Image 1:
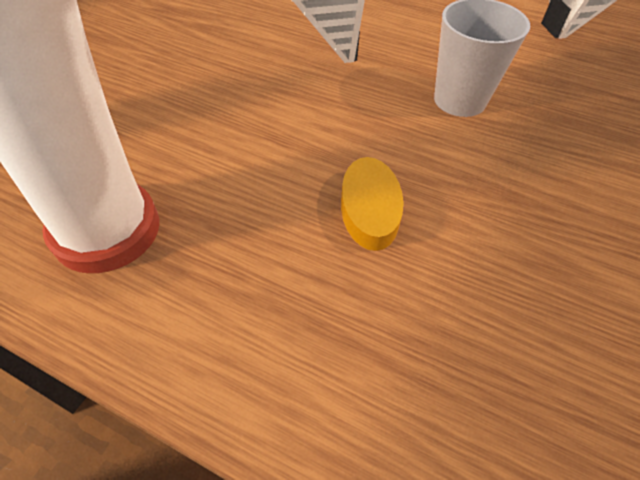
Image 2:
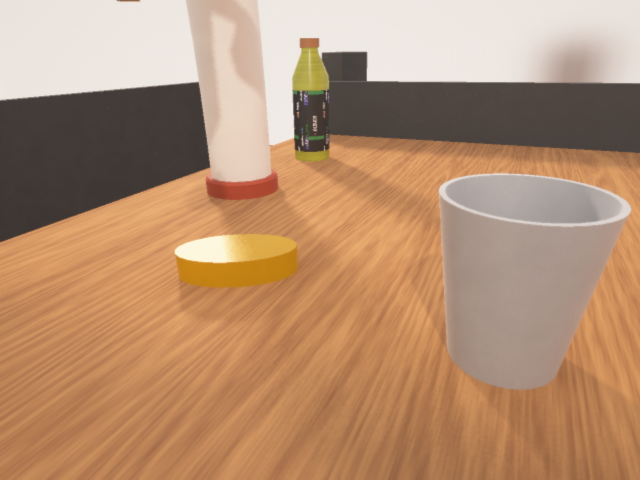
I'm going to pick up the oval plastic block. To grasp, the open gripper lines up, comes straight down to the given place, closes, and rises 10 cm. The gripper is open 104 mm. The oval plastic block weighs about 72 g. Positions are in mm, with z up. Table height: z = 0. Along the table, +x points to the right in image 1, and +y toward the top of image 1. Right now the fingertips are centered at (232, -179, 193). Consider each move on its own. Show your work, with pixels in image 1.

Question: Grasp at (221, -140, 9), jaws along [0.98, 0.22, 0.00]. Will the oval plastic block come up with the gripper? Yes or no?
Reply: Open fingertips: (322, 223) and (435, 205)
Their height above the table: 9 mm
Way in: clear.
The fingers overlap it by 11 mm from their tips.
Width at the pads: 52 mm
Once gripped, the pads press on it about 5° from head-on.
Weight: about 72 g
Center of mass: (371, 201), 14 mm horizontally from the middle of where it's gripped
The pads can hold that.
Answer: Yes

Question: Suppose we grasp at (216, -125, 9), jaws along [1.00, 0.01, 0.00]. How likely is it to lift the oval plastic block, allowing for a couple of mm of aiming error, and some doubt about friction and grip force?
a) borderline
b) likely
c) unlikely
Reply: Open fingertips: (315, 201) and (429, 201)
Their height above the table: 9 mm
Way in: clear.
The fingers overlap it by 12 mm from their tips.
Width at the pads: 52 mm
Once gripped, the pads press on it head-on.
Weight: about 72 g
Center of mass: (371, 201), 2 mm horizontally from the middle of where it's gripped
The pads can hold that.
Answer: b

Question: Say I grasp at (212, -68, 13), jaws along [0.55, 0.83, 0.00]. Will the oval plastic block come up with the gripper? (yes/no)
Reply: Open fingertips: (336, 186) and (390, 124)
Their height above the table: 13 mm
Way in: a finger hits the oval plastic block at (342, 185).
Answer: no

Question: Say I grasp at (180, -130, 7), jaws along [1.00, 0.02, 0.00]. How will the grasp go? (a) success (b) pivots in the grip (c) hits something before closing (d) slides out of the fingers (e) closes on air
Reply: Open fingertips: (275, 206) and (390, 206)
Their height above the table: 7 mm
Way in: a finger hits the oval plastic block at (394, 203).
Answer: c
